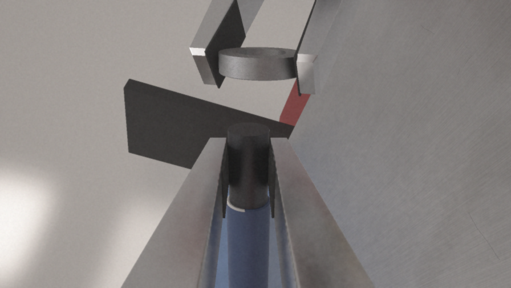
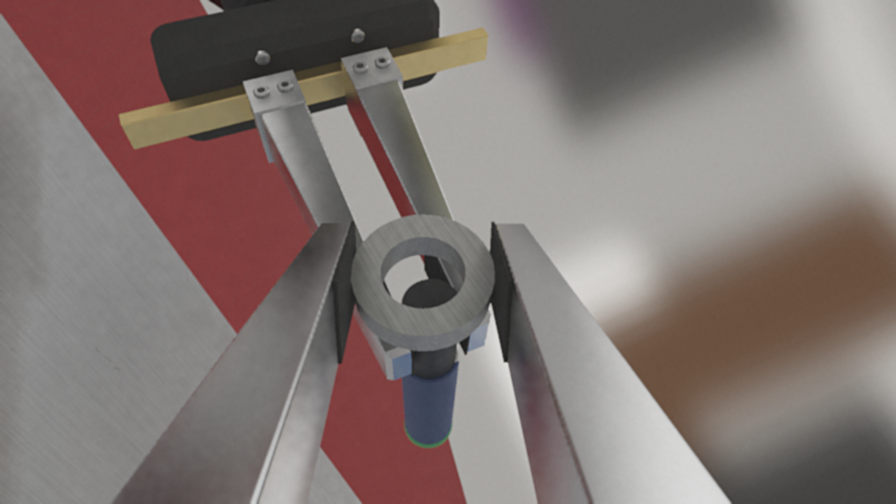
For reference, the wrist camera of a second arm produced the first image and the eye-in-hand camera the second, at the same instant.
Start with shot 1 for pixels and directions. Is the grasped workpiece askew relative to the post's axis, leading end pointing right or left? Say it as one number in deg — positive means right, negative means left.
0
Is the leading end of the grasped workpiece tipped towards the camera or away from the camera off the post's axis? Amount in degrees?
0°
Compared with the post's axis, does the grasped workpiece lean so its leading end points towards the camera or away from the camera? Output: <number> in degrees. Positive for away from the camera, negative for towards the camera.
0
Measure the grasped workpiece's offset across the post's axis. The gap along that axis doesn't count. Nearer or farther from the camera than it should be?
farther
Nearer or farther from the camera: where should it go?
nearer
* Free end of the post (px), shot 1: (248, 128)
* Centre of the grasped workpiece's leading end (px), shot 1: (261, 72)
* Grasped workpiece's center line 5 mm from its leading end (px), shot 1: (261, 58)
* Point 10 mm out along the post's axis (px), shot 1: (248, 102)
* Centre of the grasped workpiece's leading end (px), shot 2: (423, 288)
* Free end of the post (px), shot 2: (431, 304)
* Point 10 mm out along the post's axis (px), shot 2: (431, 284)
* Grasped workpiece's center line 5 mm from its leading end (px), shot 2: (423, 277)
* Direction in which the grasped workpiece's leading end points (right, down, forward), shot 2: [-0.03, 0.56, 0.83]
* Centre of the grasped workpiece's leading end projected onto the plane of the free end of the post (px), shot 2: (423, 329)
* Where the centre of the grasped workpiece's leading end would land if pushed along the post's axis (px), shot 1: (260, 123)
